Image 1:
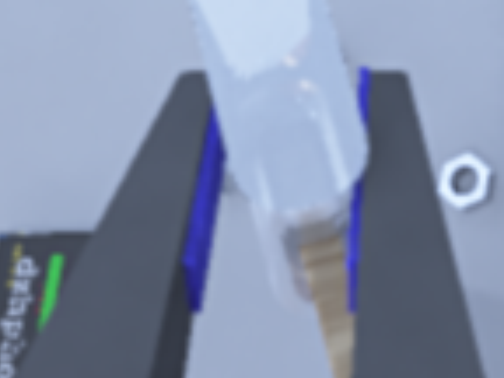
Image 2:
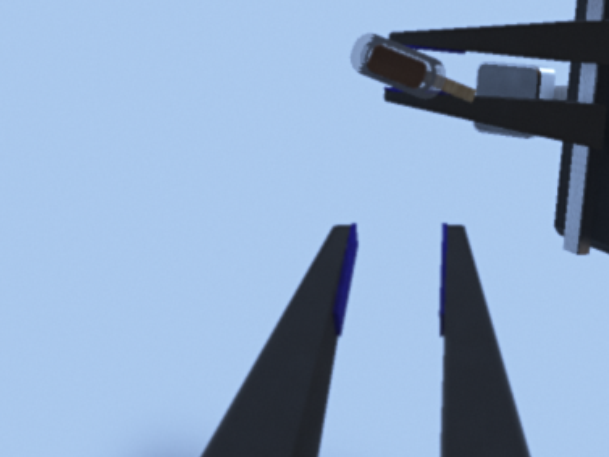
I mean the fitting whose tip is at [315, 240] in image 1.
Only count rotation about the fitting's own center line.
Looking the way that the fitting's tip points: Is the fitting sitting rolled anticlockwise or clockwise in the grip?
Anticlockwise
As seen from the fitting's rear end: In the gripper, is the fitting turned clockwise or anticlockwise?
Anticlockwise
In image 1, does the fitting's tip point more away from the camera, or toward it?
Away
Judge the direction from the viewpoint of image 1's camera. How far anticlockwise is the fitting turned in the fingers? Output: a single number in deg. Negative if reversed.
17
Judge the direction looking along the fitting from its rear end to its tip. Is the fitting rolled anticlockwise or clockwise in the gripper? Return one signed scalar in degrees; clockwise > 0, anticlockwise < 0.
-17
